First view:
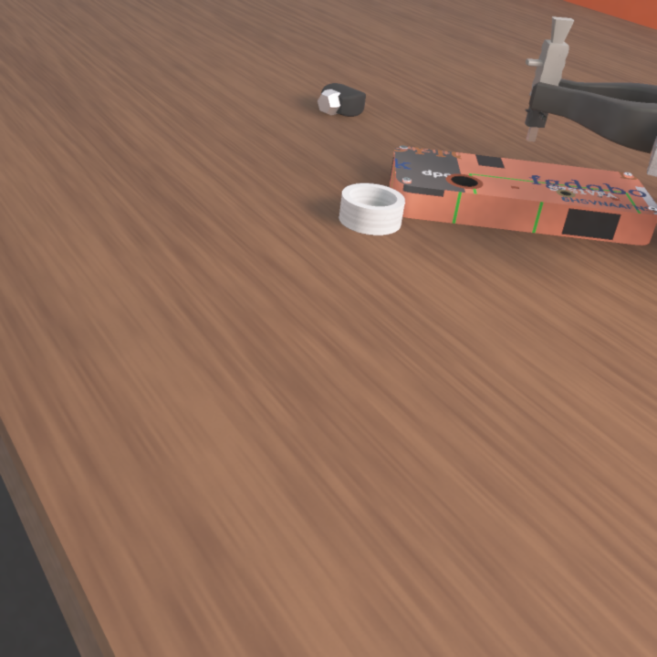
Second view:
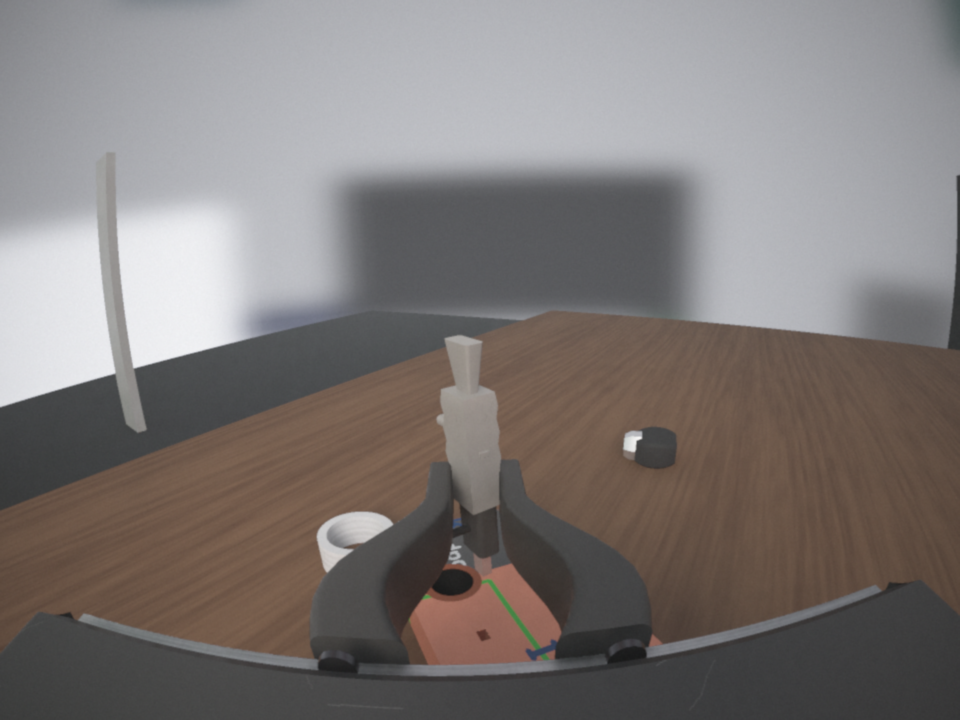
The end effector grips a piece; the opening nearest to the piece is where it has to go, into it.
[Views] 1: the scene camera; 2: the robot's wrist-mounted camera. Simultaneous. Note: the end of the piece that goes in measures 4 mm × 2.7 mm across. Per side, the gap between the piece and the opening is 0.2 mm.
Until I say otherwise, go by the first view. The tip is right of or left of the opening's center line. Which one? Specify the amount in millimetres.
1.7 mm right
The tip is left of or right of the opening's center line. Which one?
right
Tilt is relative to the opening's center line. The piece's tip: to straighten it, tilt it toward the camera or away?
Toward, by 3°.
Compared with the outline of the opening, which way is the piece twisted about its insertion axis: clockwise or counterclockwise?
It's twisted counterclockwise.
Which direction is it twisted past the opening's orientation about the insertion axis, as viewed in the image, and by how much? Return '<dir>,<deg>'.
counterclockwise,10
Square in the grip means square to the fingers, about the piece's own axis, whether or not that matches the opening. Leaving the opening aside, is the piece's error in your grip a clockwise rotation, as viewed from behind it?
No
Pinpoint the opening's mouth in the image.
x=515, y=187
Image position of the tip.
x=530, y=140
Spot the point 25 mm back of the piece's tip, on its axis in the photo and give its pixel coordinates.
x=543, y=93
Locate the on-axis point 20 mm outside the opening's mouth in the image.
x=524, y=151
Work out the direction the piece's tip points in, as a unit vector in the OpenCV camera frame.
[-0.11, 0.81, 0.58]
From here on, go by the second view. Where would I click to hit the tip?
x=483, y=571
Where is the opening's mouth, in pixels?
x=483, y=635
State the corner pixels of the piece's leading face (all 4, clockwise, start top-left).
x=475, y=569, x=483, y=565, x=491, y=573, x=483, y=577
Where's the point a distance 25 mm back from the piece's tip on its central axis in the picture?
x=476, y=490
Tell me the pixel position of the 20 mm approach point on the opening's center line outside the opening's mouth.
x=481, y=585
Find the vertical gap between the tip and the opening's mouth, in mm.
26.4
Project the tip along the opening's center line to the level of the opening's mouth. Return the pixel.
x=485, y=638
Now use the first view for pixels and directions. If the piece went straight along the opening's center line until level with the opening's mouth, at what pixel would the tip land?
x=518, y=187
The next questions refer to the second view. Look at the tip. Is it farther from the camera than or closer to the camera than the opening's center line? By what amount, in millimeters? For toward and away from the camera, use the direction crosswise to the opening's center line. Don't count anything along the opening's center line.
1.6 mm closer
